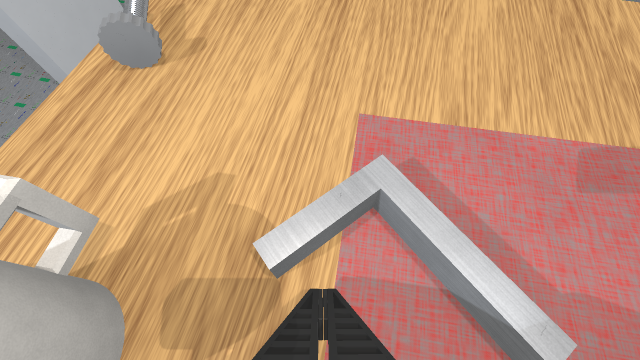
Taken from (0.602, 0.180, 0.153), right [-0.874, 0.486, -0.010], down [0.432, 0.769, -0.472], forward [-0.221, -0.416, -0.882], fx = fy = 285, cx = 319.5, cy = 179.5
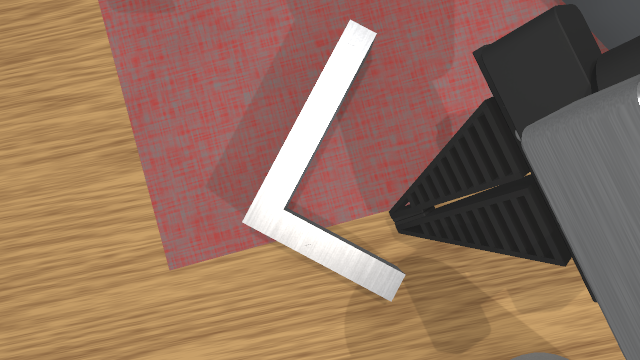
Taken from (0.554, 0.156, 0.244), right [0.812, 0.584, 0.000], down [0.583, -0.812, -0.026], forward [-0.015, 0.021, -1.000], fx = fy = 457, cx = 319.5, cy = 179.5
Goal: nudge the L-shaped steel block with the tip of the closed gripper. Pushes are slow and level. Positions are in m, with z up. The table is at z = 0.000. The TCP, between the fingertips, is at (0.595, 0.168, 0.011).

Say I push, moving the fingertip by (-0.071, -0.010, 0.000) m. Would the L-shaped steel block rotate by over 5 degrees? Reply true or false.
false

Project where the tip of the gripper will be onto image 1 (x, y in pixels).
(430, 209)

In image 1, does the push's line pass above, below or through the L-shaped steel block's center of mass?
Through it

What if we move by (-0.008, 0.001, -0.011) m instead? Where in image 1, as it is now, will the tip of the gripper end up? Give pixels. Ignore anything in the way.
(337, 294)

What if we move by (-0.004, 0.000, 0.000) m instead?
(331, 293)
